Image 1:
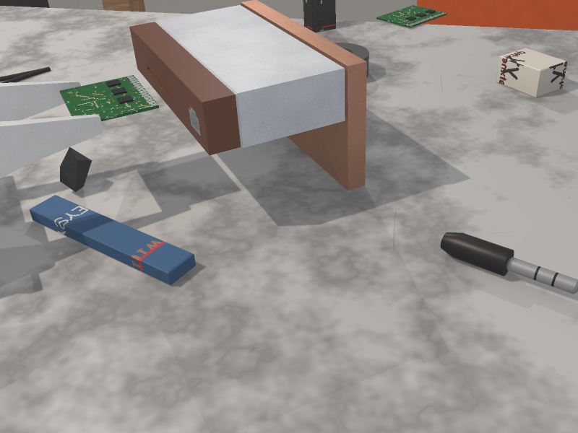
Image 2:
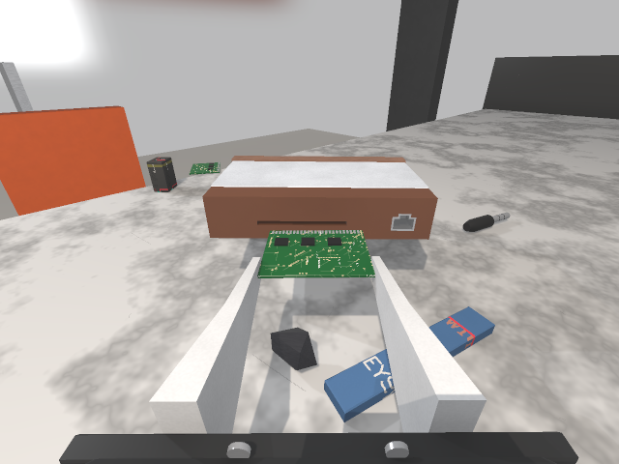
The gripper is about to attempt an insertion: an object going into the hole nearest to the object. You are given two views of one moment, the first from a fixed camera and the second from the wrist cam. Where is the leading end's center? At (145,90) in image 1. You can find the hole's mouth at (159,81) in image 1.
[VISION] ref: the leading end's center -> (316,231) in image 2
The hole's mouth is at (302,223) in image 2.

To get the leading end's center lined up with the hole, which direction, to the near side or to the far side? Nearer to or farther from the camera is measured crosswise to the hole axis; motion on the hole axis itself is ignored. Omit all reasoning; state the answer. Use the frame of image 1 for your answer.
Far side
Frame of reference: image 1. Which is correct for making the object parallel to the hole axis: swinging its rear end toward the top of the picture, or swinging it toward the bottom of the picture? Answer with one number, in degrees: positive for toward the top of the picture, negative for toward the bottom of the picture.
0.0
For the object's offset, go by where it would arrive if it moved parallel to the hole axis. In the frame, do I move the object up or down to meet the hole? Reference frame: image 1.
up
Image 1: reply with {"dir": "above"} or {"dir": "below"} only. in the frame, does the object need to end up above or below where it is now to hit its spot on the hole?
{"dir": "above"}
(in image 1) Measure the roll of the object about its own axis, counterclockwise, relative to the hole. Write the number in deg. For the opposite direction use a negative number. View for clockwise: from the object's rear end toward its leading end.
1.0
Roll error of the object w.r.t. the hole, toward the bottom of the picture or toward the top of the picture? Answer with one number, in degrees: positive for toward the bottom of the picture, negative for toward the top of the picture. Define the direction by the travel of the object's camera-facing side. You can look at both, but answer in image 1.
-1.0
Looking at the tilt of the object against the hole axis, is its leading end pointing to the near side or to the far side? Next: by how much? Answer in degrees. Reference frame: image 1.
0.0°
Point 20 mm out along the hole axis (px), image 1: (124,89)
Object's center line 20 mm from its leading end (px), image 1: (109,98)
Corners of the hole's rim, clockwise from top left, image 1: (146,65), (173,95), (174,100), (147,69)
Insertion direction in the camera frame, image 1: [0.90, -0.28, 0.33]
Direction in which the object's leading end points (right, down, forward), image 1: [0.90, -0.28, 0.33]
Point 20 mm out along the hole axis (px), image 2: (300,240)
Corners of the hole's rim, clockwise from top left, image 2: (257,220), (346,221), (346,225), (257,225)
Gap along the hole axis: 10.3 mm
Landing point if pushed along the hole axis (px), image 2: (315,223)
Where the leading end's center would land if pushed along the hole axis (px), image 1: (163,86)
